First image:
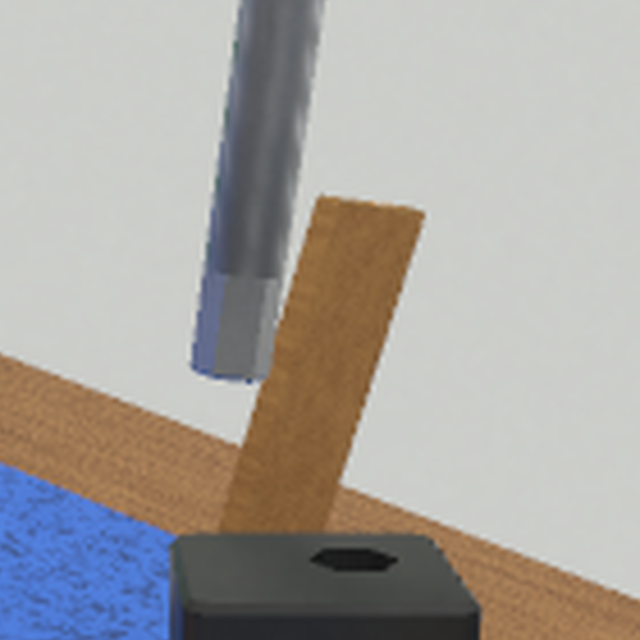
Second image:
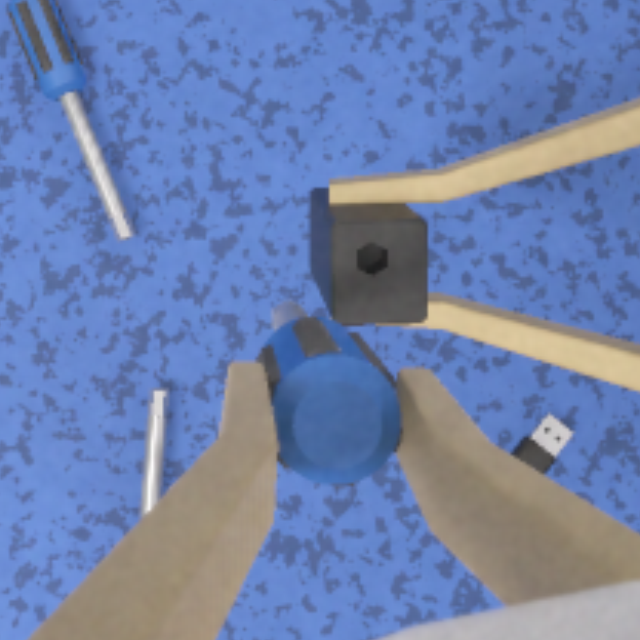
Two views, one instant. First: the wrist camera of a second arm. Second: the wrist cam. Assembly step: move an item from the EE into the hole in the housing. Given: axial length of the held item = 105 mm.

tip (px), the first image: (229, 375)
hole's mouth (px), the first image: (353, 559)
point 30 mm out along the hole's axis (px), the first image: (370, 214)
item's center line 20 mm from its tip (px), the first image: (258, 166)
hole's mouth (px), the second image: (371, 258)
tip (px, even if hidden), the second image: (287, 316)
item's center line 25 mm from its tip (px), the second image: (295, 333)
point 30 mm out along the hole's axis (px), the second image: (393, 288)
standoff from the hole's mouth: 12.6 mm
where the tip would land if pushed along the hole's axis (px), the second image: (283, 302)
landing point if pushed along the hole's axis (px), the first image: (225, 501)
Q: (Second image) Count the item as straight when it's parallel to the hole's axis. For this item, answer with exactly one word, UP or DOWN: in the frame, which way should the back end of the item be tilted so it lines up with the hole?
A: DOWN
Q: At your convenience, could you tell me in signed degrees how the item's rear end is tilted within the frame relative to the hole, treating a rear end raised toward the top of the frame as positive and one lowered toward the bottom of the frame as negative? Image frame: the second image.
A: +7°
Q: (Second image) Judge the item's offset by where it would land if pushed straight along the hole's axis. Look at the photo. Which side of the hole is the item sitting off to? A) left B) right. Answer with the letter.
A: A
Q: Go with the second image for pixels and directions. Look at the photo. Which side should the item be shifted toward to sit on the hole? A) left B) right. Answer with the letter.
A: B
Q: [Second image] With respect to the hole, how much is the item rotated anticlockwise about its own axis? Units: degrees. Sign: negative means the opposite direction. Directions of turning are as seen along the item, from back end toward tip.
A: 0
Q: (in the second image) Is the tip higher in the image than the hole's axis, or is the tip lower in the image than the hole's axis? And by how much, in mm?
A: 10.3 mm lower
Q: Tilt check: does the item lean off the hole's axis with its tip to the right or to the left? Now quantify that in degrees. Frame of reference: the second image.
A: 1° right
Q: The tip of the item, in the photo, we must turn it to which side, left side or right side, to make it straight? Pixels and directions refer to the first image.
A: right
